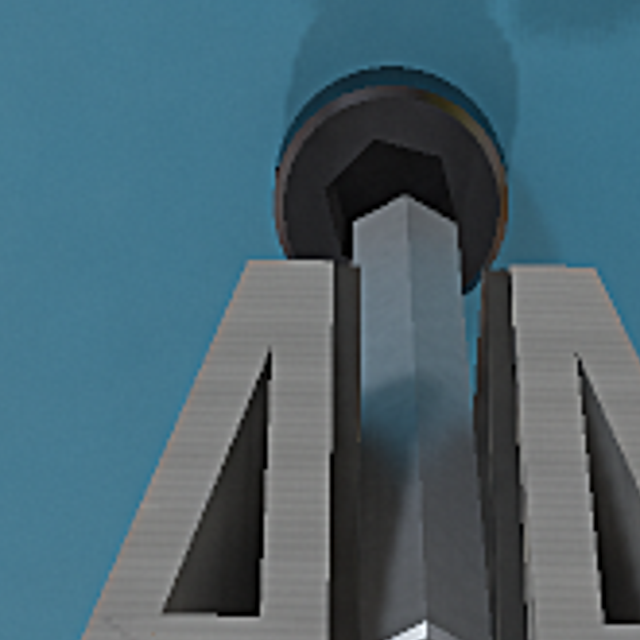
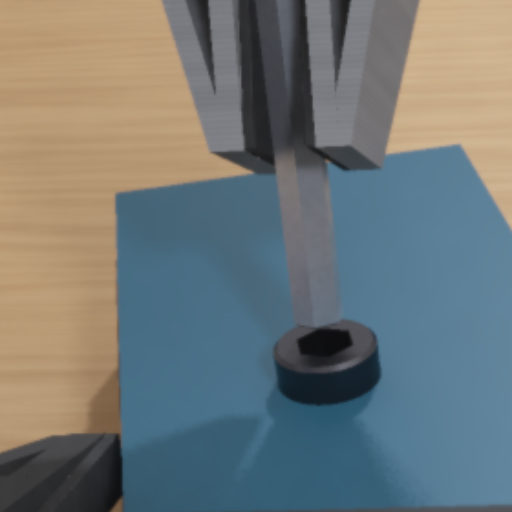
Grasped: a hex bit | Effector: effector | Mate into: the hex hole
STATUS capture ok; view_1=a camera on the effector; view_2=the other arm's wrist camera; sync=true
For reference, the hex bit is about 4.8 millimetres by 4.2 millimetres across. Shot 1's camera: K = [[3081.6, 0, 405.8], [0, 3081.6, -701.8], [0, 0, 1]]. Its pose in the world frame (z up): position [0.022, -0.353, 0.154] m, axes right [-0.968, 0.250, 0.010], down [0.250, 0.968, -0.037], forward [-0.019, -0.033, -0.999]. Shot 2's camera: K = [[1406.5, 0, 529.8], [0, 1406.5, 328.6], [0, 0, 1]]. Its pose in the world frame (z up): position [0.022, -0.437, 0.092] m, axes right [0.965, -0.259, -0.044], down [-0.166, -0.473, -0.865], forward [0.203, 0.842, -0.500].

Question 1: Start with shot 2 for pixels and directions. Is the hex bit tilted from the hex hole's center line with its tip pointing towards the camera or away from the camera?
Towards

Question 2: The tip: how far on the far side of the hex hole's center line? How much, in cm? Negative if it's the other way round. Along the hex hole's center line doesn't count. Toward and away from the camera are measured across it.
+0.14

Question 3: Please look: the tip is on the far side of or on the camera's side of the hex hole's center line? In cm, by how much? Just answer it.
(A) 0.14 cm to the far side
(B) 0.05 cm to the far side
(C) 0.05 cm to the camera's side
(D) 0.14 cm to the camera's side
A

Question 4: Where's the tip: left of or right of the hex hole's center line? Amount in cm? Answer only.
Left, 0.02 cm

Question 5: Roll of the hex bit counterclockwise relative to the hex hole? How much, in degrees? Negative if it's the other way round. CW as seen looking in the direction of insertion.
-16.3
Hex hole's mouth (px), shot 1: [391, 206]
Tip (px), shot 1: [403, 248]
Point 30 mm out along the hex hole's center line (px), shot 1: [396, 452]
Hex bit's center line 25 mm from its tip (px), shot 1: [418, 582]
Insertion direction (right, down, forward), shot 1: [-0.01, 0.04, 1.00]
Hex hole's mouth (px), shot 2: [324, 342]
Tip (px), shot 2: [319, 321]
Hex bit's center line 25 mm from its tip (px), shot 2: [288, 52]
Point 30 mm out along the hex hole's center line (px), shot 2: [282, 29]
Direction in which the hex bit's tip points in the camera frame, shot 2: [0.06, 0.94, 0.35]
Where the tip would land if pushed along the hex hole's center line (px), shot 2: [321, 335]
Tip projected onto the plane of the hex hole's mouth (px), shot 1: [403, 238]

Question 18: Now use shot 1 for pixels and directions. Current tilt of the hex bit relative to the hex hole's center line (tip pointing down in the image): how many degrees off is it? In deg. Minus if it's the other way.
-9.5

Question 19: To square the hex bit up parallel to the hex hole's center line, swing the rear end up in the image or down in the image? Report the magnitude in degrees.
Up, 9.5°
